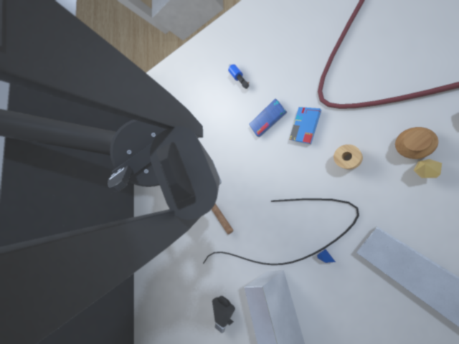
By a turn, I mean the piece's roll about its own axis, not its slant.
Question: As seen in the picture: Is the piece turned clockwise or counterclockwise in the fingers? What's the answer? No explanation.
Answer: Counterclockwise
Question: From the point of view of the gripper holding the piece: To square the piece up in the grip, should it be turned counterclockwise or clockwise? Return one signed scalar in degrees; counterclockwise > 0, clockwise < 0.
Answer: -23
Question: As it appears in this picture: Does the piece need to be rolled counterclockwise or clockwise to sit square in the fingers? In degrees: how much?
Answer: 23 degrees clockwise
